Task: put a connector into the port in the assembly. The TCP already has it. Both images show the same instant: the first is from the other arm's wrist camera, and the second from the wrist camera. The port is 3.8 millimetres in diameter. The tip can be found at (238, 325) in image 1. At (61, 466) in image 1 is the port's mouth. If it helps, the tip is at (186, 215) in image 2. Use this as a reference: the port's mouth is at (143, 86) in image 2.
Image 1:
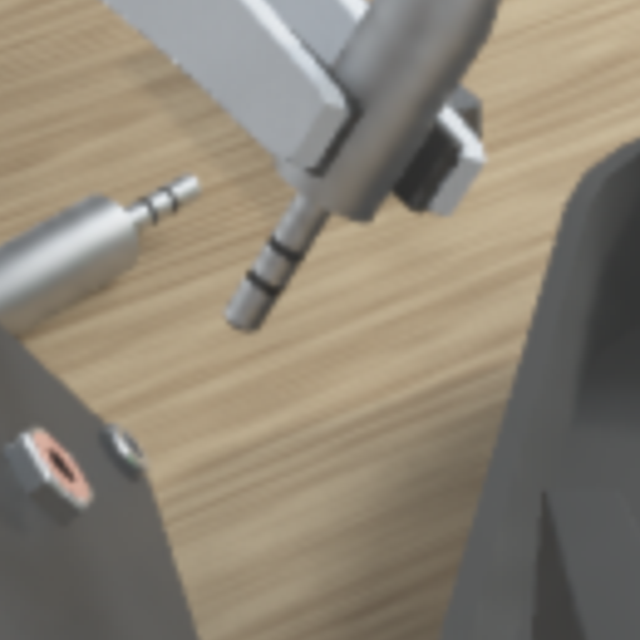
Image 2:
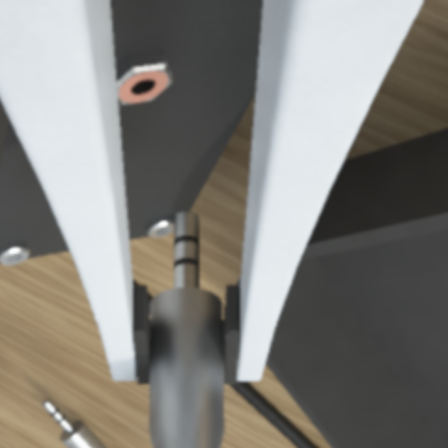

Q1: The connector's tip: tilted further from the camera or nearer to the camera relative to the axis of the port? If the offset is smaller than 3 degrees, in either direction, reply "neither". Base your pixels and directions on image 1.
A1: Further
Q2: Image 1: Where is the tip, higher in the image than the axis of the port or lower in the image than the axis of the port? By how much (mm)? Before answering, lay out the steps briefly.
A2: Tip at (238, 325), port at (61, 466)
Gap along the axis ≈ 20.2 mm
Pushed straight in, it lands at (60, 465)
Its miss has a component of 1.3 px toward the top of the picture
Scale that way ≈ 11.39 px/mm
Offset = 1.3 / 11.39 = 0.1 mm
=> 0.1 mm higher
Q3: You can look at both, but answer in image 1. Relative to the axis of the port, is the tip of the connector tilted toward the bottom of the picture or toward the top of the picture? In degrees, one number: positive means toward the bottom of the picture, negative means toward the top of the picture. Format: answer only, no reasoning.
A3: 19
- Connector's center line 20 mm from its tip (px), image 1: (360, 130)
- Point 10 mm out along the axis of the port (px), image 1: (148, 397)
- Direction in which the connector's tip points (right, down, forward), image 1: [-0.50, 0.77, 0.40]
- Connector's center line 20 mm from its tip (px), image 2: (186, 345)
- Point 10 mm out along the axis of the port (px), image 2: (164, 149)
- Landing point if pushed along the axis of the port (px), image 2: (142, 86)
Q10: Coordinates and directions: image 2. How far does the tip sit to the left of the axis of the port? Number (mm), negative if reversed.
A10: 0.1
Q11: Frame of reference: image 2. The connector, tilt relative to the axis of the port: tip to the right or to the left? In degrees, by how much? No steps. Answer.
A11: 16 degrees right
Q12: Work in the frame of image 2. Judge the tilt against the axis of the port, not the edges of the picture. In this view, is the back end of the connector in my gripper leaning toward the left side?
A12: Yes
